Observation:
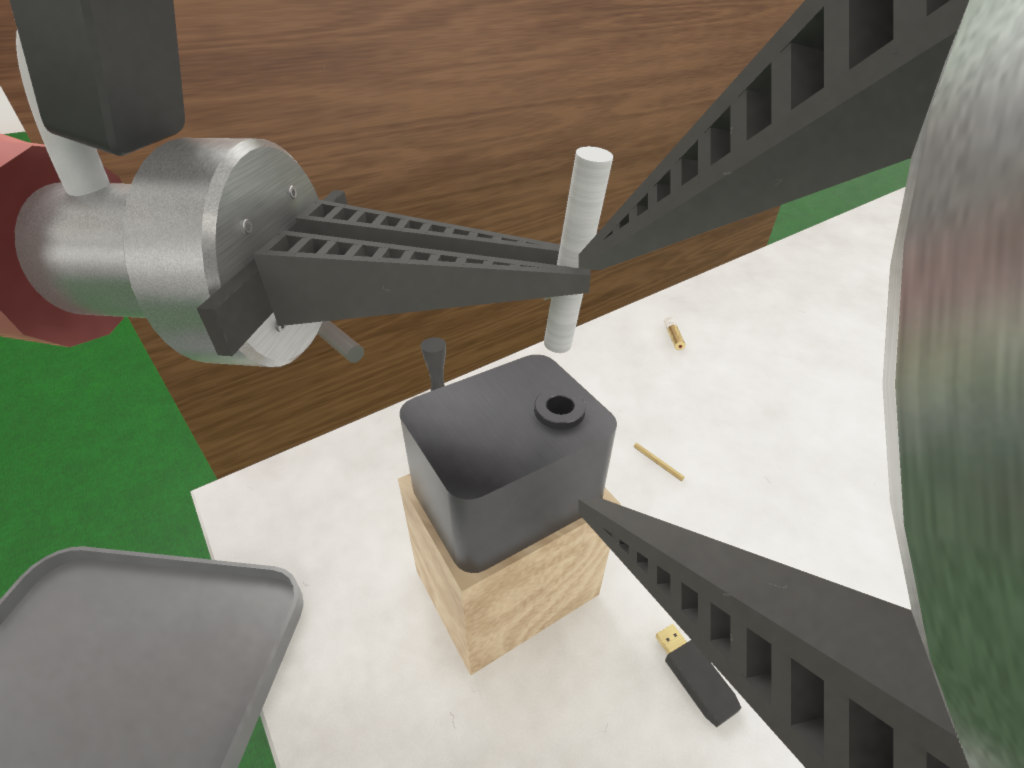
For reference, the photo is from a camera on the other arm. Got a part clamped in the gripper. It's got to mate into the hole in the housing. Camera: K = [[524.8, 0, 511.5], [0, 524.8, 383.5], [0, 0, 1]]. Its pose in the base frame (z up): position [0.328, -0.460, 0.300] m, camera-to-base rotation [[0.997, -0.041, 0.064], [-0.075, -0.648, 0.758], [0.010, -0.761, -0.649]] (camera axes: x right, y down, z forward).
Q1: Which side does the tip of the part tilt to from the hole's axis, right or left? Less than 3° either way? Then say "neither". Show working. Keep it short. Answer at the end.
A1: Tip at [557, 343]
50 mm back along its center line: [579, 233]
If it were straight, that would be at [567, 227]
The difference has a component of 12.4 px right
At about 2.9 px/mm, that's 12.4 / 2.9 = 4.3 mm
Its top leans asin(4.3 / 50) = 5° that way, so its tip points left
So: left
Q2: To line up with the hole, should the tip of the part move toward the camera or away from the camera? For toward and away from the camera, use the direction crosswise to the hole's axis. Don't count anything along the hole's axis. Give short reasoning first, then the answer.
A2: Tip at [557, 343], hole at [560, 404]
Gap along the axis ≈ 27.8 mm
Pushed straight in, it lands at [553, 394]
Its miss has a component of 9.4 px away from the camera
Scale that way ≈ 1.52 px/mm
Offset = 9.4 / 1.52 = 6.2 mm
So: toward
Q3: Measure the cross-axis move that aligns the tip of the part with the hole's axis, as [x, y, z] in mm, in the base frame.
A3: [2.0, -6.7, 0.0]
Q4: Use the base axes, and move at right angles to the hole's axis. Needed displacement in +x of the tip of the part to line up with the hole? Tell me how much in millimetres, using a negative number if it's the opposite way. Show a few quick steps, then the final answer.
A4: Move right ≈ 3.3 mm, along [0.98, -0.20, 0.00]
Move away from the camera ≈ -6.2 mm, along [0.20, 0.98, 0.00]
x: 3.3 × 0.98 + -6.2 × 0.2 = 2.0 mm
So: 2.0
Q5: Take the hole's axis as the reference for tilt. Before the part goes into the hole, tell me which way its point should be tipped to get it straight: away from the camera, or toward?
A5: Toward
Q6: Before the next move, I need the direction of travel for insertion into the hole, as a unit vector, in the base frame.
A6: [0.00, 0.00, -1.00]
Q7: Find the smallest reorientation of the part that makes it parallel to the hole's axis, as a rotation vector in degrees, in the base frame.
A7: [-5, -4, 0]
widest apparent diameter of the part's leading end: 28 px
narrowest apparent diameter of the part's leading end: 18 px
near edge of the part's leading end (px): [556, 353]
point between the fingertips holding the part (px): [590, 270]
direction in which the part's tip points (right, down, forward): [-0.09, 0.70, 0.71]
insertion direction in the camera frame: [-0.01, 0.76, 0.65]
